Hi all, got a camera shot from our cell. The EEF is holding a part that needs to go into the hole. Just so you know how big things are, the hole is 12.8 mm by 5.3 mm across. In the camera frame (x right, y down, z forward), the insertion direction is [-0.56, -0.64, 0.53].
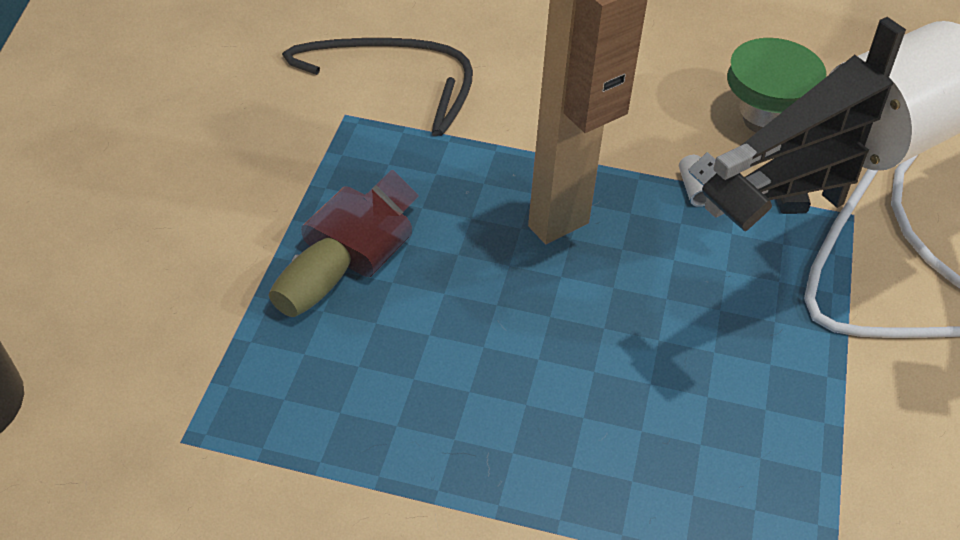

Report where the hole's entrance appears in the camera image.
[614, 82]
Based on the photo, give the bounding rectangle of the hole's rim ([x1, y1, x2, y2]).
[602, 73, 625, 91]
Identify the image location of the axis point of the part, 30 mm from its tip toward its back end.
[744, 204]
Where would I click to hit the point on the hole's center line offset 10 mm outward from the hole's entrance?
[627, 94]
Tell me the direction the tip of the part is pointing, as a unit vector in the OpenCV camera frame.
[-0.59, -0.66, 0.47]
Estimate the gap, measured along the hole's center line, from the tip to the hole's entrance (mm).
61.1 mm
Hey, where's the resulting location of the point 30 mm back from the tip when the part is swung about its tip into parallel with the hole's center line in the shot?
[743, 202]
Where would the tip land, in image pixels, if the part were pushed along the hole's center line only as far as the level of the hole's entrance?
[614, 88]
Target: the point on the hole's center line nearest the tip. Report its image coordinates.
[697, 157]
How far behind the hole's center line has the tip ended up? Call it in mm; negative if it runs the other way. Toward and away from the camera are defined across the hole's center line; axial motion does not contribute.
3.6
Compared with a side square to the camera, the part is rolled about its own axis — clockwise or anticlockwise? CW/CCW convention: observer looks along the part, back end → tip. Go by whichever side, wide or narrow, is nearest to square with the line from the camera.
clockwise
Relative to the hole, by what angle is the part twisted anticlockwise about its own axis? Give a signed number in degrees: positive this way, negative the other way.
30
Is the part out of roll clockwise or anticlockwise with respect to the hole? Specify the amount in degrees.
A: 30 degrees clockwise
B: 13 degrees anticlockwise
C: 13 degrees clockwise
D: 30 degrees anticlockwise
D
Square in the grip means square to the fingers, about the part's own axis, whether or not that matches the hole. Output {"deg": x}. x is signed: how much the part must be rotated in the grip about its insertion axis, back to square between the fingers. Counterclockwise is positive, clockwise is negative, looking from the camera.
{"deg": -30}
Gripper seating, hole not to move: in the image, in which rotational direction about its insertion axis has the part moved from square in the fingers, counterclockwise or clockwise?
Counterclockwise
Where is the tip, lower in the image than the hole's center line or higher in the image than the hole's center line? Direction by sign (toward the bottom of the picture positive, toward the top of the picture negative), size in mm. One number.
1.7
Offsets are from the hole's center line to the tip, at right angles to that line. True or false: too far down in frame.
True
